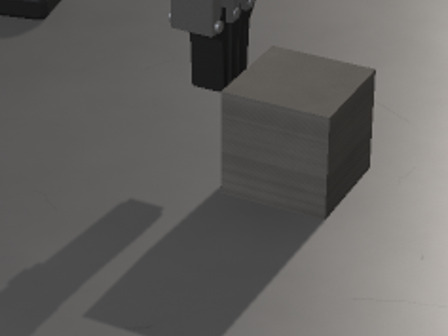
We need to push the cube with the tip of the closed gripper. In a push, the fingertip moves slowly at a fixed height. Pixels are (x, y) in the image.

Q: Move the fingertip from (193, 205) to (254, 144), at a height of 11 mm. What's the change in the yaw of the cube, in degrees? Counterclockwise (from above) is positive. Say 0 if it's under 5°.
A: -60
